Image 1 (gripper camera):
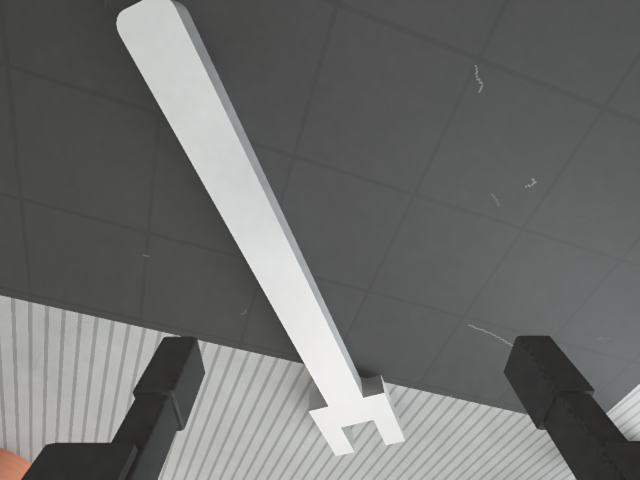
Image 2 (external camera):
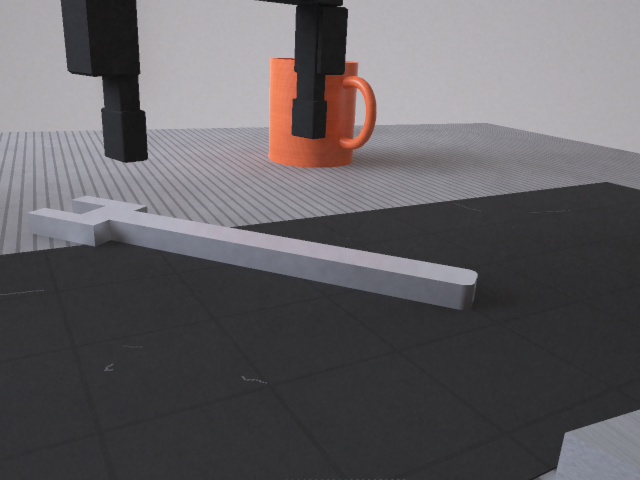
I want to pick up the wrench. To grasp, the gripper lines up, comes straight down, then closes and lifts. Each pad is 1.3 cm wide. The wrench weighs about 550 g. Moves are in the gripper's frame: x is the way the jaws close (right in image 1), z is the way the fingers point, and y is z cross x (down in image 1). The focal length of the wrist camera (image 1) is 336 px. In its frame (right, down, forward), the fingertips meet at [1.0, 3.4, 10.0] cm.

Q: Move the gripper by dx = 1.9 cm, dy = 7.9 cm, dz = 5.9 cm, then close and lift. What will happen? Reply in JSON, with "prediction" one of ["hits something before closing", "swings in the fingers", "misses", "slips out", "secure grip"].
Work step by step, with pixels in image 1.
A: Open fingertips: [293, 375] and [454, 375]
Their height above the table: 0.6 cm
Way in: clear.
The fingers overlap it by 0.6 cm from their tips.
Width at the pads: 4.2 cm
Once gripped, the pads press on it about 25° from head-on.
Weight: about 550 g
Center of mass: [303, 311], 4.9 cm horizontally from the middle of where it's gripped
That's more twist than the pads can resist.
Answer: {"prediction": "swings in the fingers"}

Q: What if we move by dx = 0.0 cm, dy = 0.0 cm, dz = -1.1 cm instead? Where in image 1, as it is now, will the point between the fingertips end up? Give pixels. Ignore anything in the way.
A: [358, 386]

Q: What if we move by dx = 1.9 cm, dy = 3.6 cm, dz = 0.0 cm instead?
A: [406, 429]
